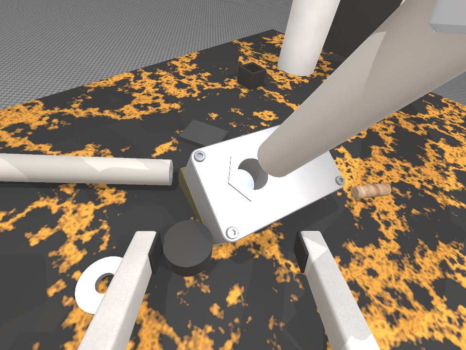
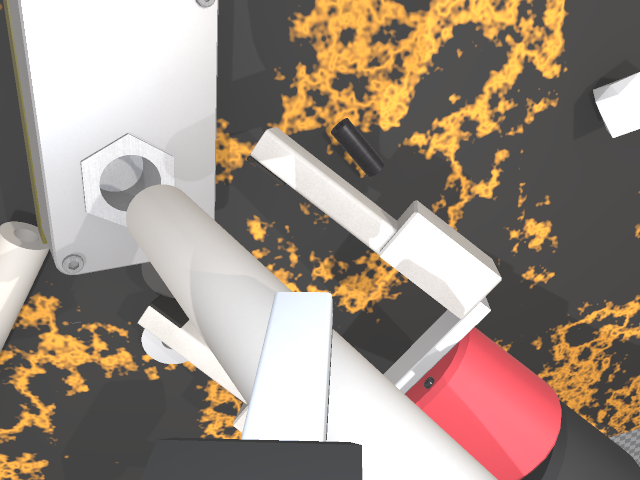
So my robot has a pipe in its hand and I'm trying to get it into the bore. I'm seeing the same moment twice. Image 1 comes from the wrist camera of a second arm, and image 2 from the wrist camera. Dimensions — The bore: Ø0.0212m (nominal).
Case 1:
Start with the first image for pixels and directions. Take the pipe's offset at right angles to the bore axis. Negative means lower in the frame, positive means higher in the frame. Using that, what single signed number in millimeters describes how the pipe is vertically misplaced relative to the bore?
-1.1 mm

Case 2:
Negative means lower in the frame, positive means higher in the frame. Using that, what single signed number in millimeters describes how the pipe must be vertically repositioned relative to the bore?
+1.1 mm

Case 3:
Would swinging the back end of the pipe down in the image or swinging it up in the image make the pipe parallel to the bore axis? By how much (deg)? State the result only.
down, 1 deg

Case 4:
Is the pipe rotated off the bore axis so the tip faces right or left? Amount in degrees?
0 deg
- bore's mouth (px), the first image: (253, 173)
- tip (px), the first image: (275, 158)
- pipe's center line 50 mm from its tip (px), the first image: (352, 99)
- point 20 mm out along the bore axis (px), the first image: (267, 162)
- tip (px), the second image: (160, 216)
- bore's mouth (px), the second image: (131, 183)
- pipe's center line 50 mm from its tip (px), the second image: (225, 290)
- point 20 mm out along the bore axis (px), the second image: (148, 202)
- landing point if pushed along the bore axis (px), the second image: (133, 186)
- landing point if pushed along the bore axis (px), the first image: (252, 175)
